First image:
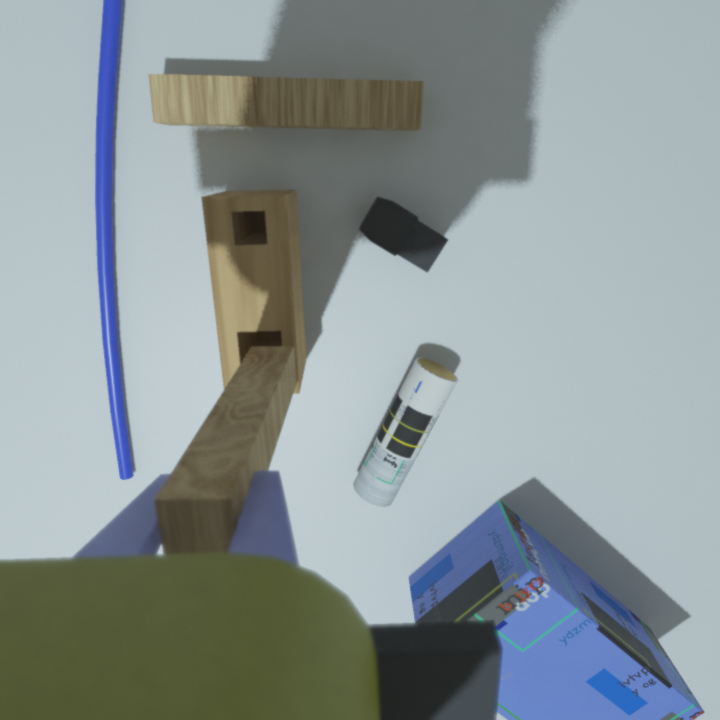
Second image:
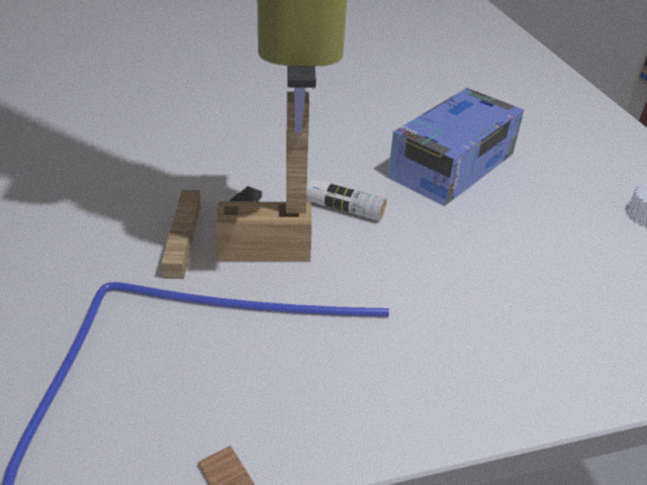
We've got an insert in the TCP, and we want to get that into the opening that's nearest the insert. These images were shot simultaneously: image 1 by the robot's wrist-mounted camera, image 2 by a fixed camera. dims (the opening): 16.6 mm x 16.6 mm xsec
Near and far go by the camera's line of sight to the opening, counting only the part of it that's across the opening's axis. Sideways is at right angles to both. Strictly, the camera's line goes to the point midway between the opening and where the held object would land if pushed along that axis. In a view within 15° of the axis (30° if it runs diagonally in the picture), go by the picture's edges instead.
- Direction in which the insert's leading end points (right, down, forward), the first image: [0.02, -0.34, 0.94]

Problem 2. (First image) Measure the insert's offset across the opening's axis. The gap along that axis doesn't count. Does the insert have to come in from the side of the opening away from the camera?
Yes

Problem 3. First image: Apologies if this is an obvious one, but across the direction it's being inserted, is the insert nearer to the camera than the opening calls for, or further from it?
further

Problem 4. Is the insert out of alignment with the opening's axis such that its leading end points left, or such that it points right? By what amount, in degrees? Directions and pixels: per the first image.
1.9° right

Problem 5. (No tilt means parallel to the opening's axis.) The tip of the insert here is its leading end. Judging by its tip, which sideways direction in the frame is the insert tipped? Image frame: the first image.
Right

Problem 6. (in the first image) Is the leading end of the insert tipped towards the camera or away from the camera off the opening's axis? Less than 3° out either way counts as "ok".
ok
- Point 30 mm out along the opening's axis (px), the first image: (247, 382)
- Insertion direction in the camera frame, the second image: [-0.04, 0.77, 0.63]
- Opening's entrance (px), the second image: (288, 210)
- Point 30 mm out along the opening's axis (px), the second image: (289, 179)
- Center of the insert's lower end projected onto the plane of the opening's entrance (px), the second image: (295, 207)
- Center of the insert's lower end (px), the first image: (274, 366)
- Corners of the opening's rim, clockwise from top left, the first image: (236, 331), (281, 330), (284, 372), (240, 373)
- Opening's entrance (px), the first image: (260, 352)
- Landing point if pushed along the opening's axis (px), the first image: (274, 365)
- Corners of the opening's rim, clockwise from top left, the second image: (278, 204), (299, 204), (299, 217), (278, 217)
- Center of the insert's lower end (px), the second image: (295, 207)
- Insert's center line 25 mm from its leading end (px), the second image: (296, 181)
